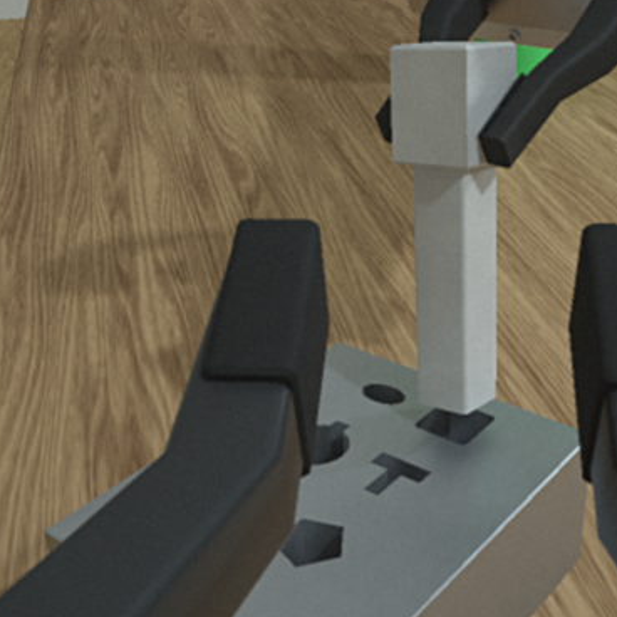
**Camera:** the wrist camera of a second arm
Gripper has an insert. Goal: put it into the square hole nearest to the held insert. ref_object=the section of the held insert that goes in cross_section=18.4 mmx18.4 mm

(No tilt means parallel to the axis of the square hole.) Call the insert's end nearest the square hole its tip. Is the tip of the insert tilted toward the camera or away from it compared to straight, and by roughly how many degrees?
Toward the camera, 11°
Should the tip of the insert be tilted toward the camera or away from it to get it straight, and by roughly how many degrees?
Away from the camera, 11°
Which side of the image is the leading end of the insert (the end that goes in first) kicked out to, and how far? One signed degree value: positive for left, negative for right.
-2°
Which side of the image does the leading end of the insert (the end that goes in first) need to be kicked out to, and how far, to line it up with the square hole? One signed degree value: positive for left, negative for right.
2°
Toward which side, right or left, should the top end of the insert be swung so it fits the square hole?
right
